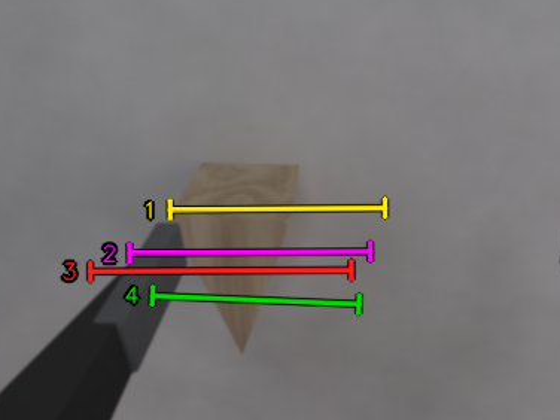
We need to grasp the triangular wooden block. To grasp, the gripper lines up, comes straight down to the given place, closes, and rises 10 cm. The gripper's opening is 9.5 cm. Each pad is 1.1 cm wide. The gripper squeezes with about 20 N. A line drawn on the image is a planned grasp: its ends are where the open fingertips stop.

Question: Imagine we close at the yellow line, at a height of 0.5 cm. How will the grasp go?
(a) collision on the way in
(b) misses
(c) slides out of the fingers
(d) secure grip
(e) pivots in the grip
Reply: d
